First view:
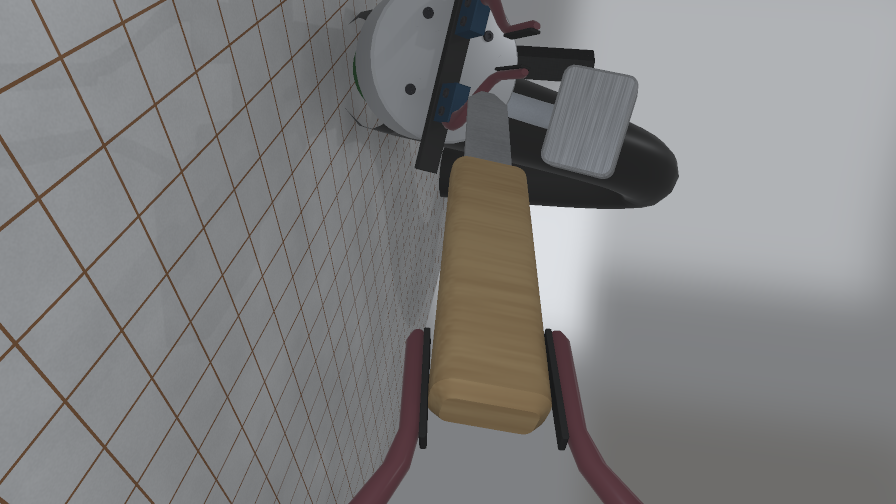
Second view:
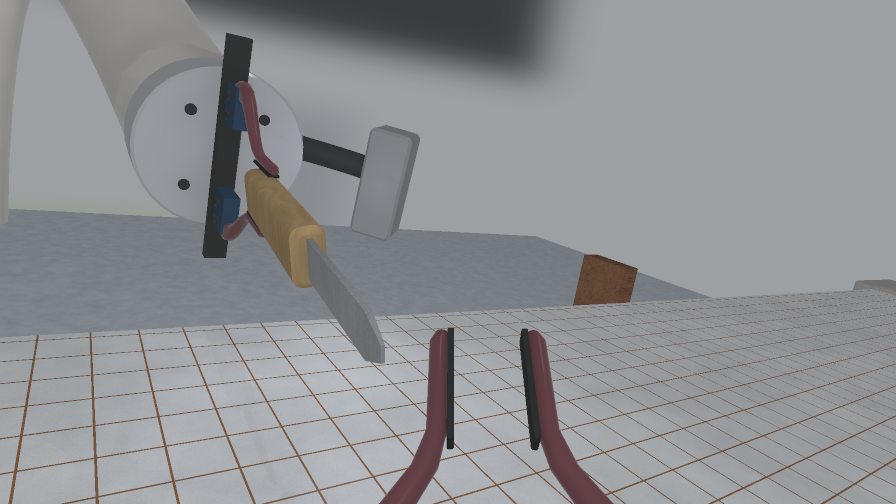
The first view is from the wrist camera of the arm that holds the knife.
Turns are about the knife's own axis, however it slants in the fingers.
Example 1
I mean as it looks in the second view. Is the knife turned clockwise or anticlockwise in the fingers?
Anticlockwise

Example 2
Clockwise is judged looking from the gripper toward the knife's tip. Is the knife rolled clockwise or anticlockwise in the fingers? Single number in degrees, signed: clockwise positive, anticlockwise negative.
12

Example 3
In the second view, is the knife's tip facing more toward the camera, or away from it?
Toward
